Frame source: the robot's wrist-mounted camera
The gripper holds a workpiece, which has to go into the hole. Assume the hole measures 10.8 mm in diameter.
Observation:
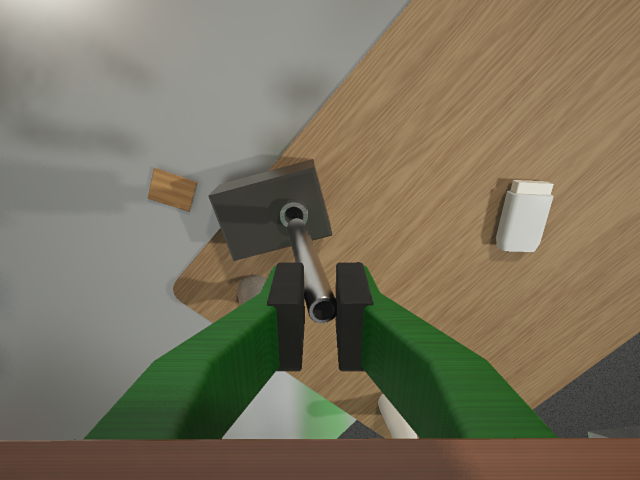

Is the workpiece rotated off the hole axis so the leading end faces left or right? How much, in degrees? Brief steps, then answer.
Leading end at [296, 227]
50 mm back along its center line: [309, 267]
If it were straight, that would be at [293, 268]
The difference has a component of 15.8 px right
At about 2.45 px/mm, that's 15.8 / 2.45 = 6.4 mm
Its tail end leans asin(6.4 / 50) = 7° that way, so its leading end points left
=> Left, 7 degrees
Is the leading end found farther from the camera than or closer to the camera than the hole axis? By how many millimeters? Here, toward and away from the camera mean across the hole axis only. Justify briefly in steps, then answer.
Leading end at [296, 227], hole at [293, 216]
Gap along the axis ≈ 11.4 mm
Pushed straight in, it lands at [297, 220]
Its miss has a component of 4.5 px farther from the camera
Scale that way ≈ 1.7 px/mm
Offset = 4.5 / 1.7 = 2.6 mm
=> Farther, 2.6 mm
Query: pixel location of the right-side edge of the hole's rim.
[303, 216]
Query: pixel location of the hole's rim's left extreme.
[284, 215]
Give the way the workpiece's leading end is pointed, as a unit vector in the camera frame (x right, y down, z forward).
[-0.17, -0.36, 0.92]
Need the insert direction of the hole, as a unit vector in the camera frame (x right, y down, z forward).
[-0.04, -0.36, 0.93]
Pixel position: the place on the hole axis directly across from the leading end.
[293, 222]
